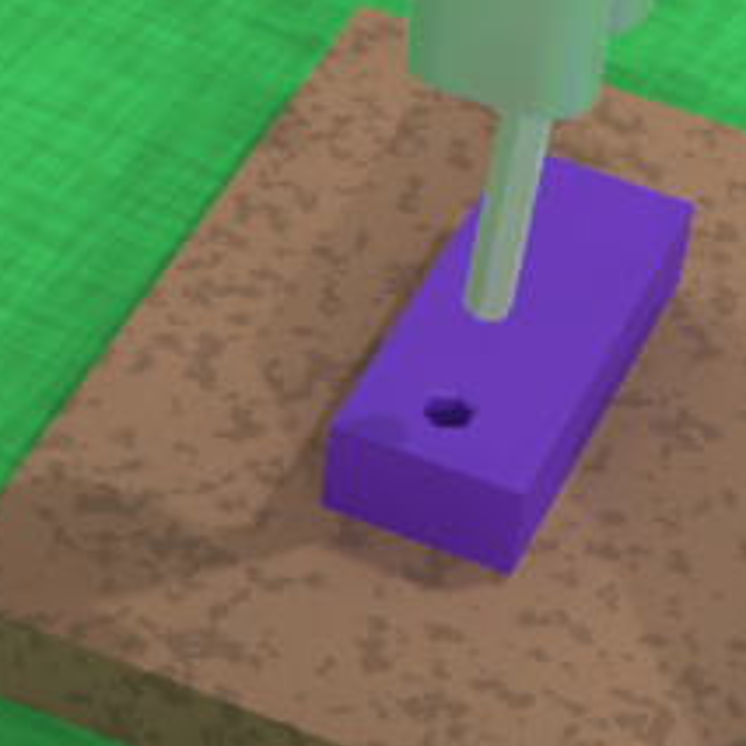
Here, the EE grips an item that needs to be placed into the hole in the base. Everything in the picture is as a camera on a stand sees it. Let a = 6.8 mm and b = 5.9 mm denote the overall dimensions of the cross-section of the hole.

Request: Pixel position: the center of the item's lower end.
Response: x=486, y=307
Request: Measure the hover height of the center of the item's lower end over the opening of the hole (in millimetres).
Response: 18.0
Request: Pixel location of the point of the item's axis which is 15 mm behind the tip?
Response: x=505, y=218
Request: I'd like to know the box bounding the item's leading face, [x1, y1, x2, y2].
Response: [462, 292, 510, 322]
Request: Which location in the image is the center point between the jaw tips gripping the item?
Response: x=528, y=41
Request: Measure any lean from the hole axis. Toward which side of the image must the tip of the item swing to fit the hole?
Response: Right
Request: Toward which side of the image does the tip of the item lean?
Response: Left
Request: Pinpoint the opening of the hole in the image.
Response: x=447, y=408
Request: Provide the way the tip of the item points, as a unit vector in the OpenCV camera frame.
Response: [-0.12, 0.77, 0.63]
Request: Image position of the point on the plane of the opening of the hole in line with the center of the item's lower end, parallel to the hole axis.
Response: x=470, y=411
